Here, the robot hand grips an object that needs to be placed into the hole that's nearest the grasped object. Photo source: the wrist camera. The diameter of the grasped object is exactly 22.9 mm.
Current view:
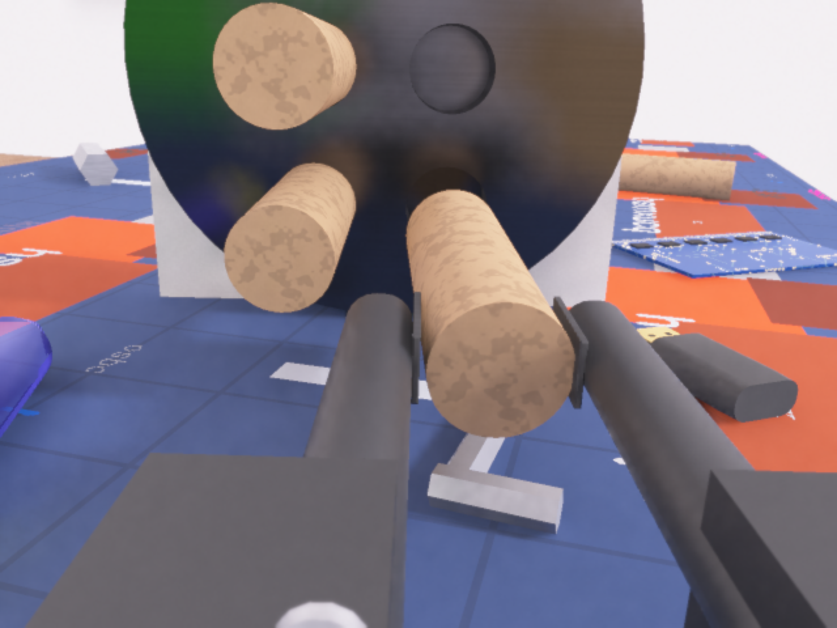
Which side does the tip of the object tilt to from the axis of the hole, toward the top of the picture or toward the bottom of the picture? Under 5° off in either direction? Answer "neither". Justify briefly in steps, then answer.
Tip at (452,235)
50 mm back along its center line: (477,306)
If it were straight, that would be at (467,295)
The difference has a component of 11.3 px toward the bottom of the picture
At about 5.12 px/mm, that's 11.3 / 5.12 = 2.2 mm
Its rear end leans asin(2.2 / 50) = 3° that way, so its tip points toward the top of the picture
Answer: neither
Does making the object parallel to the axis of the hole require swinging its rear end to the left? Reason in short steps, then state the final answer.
Tip at (452,235)
50 mm back along its center line: (477,306)
If it were straight, that would be at (467,295)
The difference has a component of 10.6 px to the right
At about 5.36 px/mm, that's 10.6 / 5.36 = 2.0 mm
Its rear end leans asin(2.0 / 50) = 2° that way, so its tip points to the left
Answer: yes
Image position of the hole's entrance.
(446,208)
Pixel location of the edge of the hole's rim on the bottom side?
(446,247)
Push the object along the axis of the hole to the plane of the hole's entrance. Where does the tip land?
(446,211)
